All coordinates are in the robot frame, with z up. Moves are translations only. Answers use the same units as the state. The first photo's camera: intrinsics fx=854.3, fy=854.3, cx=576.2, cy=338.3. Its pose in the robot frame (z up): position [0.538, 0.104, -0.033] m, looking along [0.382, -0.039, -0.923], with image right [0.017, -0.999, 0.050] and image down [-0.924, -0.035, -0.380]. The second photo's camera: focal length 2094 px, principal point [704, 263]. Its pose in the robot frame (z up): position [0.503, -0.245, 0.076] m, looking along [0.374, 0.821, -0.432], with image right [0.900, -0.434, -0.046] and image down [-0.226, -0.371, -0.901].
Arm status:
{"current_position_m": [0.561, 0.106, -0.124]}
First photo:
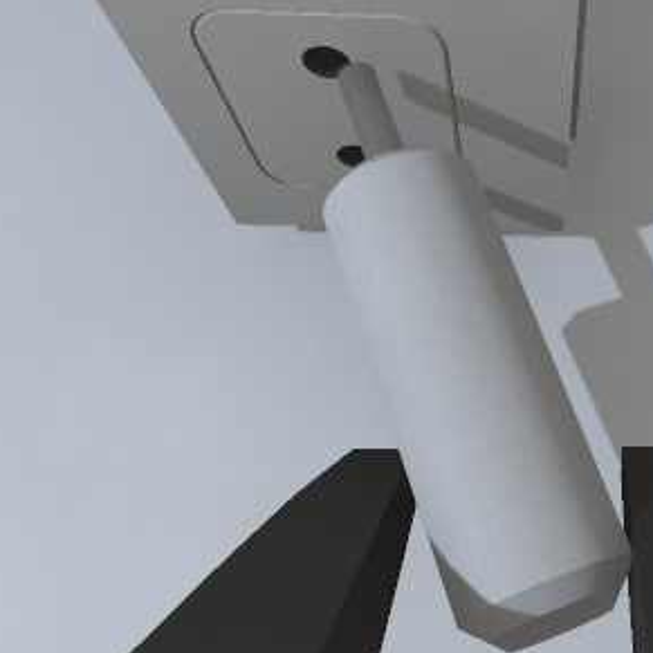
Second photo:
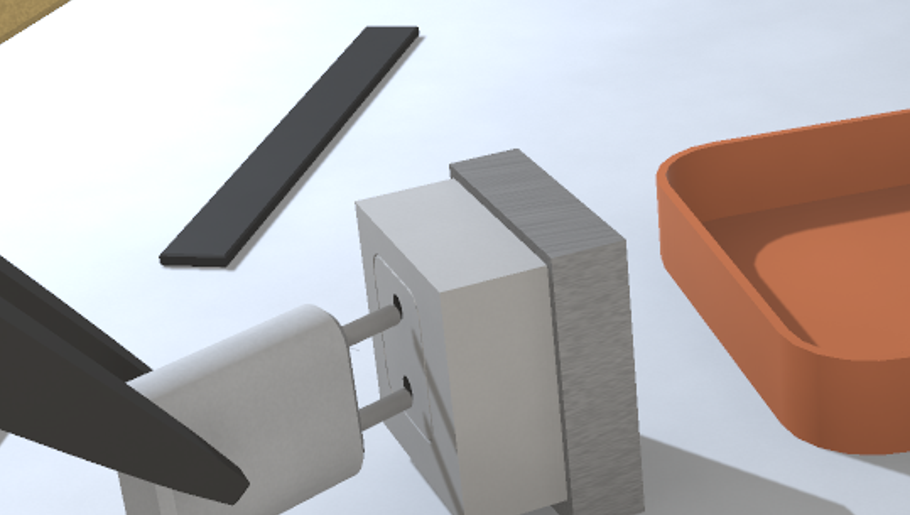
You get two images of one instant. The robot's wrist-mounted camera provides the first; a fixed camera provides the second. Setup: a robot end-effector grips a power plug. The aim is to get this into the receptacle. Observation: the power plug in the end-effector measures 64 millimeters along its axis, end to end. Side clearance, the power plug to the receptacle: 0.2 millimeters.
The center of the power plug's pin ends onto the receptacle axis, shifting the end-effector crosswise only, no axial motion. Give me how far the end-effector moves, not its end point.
[0.000, 0.004, 0.000]
